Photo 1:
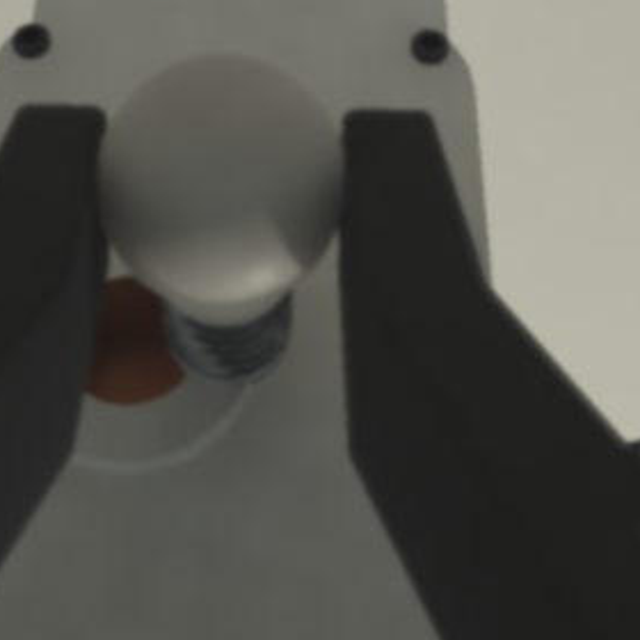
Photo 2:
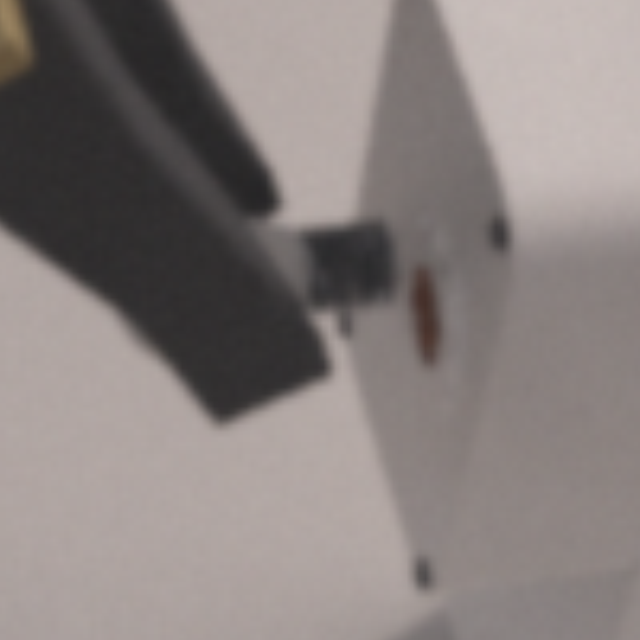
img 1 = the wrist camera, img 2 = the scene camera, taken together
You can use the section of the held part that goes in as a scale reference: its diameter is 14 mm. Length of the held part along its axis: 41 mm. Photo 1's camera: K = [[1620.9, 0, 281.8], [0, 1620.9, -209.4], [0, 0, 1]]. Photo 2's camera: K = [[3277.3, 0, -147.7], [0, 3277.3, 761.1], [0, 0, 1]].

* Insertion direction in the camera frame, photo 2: [0.99, -0.13, 0.08]
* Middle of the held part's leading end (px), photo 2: [387, 261]
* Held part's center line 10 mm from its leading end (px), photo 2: [321, 270]
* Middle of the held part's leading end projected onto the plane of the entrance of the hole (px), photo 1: [229, 343]
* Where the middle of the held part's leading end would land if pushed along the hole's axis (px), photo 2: [407, 259]
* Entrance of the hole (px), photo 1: [130, 338]
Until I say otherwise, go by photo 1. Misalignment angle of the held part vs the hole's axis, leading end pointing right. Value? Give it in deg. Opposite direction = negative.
1
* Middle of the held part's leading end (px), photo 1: [229, 329]
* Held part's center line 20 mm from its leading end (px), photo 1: [224, 230]
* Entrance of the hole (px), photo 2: [425, 315]
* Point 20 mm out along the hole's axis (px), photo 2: [291, 332]
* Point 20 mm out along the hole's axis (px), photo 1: [119, 242]
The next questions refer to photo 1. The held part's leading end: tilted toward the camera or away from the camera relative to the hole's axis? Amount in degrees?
0°
